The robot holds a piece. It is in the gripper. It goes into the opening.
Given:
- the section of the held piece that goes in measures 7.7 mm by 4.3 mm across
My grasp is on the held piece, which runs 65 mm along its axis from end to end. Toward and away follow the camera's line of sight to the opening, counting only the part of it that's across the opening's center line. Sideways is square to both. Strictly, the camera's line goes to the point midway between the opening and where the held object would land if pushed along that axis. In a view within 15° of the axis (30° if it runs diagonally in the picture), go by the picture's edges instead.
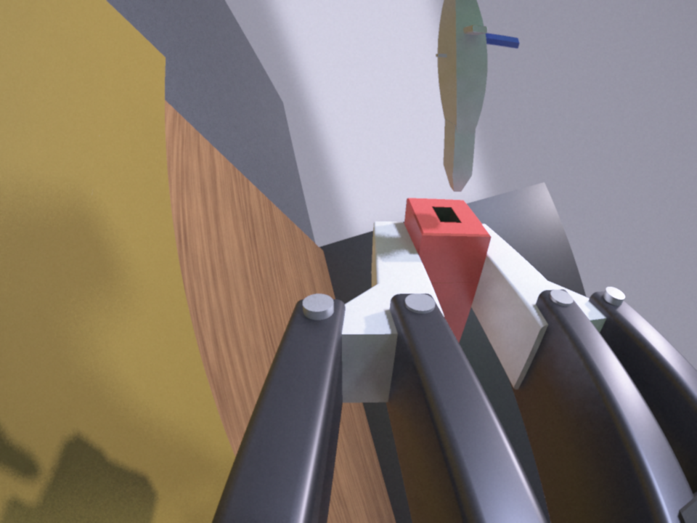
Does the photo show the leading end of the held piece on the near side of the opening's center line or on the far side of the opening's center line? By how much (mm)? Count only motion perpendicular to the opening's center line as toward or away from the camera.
near side, 3.0 mm

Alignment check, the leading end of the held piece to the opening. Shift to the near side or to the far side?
far side

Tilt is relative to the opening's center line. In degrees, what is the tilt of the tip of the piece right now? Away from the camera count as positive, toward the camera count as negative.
+2°

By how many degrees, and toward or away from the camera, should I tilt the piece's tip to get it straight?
2 degrees, toward the camera.

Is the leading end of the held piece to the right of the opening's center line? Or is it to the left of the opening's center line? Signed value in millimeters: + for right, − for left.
+1.2

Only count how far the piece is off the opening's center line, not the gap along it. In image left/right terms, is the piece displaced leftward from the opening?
No

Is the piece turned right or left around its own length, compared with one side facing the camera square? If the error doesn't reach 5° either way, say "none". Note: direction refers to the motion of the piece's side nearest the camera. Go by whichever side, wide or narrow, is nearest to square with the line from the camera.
right

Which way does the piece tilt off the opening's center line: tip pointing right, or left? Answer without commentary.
right

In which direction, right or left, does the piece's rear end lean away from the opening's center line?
left
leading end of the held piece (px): (455, 188)
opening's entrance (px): (446, 214)
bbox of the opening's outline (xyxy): [431, 206, 462, 223]
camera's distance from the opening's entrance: 7.8 cm
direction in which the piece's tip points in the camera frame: [0.07, 0.81, 0.58]
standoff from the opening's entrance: 7.8 mm
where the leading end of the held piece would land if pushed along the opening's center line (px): (450, 220)
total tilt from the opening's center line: 4°
